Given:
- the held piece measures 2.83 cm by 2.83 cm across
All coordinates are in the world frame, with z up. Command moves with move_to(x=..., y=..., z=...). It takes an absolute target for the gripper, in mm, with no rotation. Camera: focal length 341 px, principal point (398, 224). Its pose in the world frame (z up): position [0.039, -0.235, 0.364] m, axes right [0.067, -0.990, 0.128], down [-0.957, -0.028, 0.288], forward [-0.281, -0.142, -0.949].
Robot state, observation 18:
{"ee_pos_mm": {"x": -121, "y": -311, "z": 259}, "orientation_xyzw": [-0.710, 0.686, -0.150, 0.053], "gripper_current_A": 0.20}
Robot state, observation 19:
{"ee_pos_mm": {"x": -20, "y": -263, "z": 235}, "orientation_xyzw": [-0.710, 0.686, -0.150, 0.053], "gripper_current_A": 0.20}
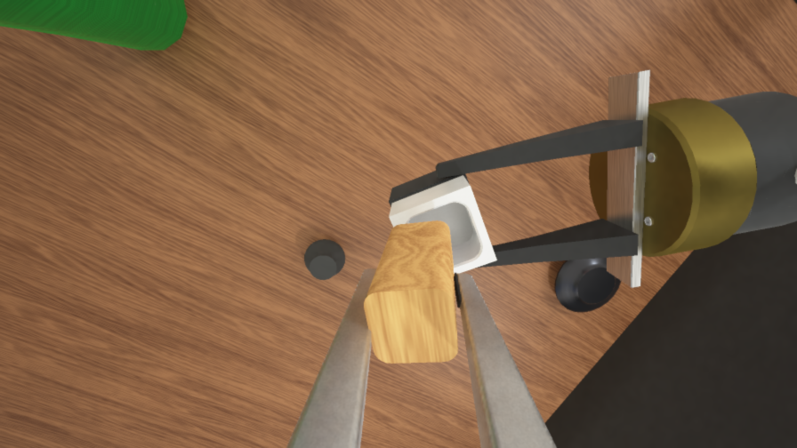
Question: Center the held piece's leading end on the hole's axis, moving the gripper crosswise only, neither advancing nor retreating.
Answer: move_to(x=-17, y=-274, z=237)

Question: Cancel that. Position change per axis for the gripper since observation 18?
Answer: {"x": 101, "y": 48, "z": -24}

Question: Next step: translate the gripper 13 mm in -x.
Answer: move_to(x=-33, y=-263, z=235)
